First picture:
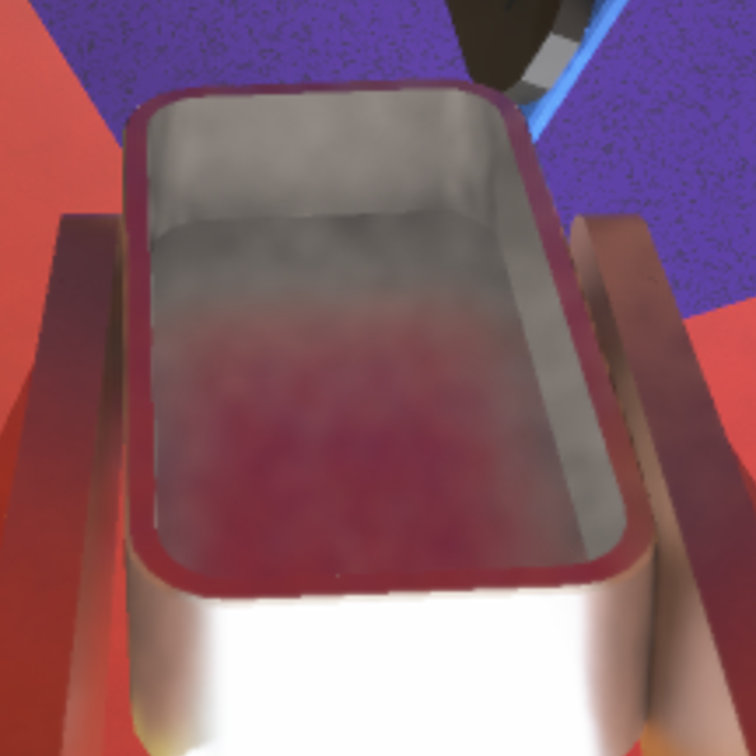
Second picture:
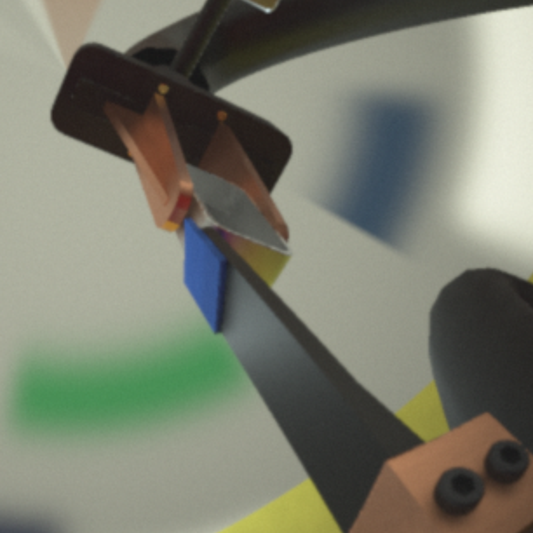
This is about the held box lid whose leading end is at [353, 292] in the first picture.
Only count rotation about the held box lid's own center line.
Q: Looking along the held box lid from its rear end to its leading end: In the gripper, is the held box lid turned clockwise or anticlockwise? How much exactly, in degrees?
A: clockwise, 3°

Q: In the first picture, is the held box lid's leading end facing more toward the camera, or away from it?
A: toward
